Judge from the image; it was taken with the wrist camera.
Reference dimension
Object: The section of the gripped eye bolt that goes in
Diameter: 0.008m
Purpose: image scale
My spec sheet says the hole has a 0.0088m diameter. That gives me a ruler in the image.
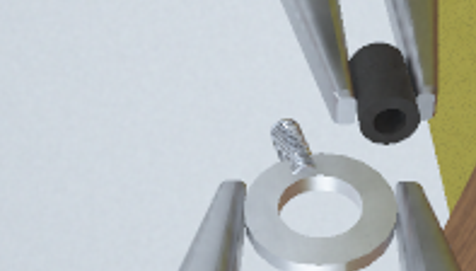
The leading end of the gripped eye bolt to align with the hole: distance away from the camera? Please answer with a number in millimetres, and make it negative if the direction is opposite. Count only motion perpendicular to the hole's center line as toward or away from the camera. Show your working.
Tip at [284, 130], hole at [390, 121]
Gap along the axis ≈ 1.0 mm
Pushed straight in, it lands at [284, 127]
Its miss has a component of 10.6 px nearer to the camera
Scale that way ≈ 2.94 px/mm
Offset = 10.6 / 2.94 = 3.6 mm
So: 3.6
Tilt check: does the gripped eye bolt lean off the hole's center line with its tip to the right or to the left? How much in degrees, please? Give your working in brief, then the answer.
Tip at [284, 130]
30 mm back along its center line: [321, 214]
If it were straight, that would be at [291, 219]
The difference has a component of 30.1 px to the right
At about 4.49 px/mm, that's 30.1 / 4.49 = 6.7 mm
Its back end leans asin(6.7 / 30) = 13° that way, so its tip points to the left
So: 13° left
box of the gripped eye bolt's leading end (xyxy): [269, 118, 298, 141]
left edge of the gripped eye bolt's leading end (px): [269, 134]
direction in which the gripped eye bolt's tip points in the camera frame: [-0.32, -0.55, 0.77]
